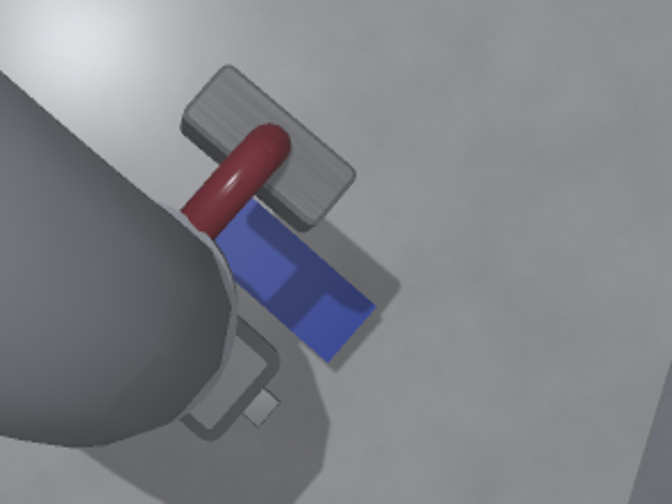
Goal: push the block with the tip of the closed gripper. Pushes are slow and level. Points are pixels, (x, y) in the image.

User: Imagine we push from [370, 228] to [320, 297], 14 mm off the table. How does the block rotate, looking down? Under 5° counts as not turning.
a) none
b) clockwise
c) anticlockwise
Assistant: b
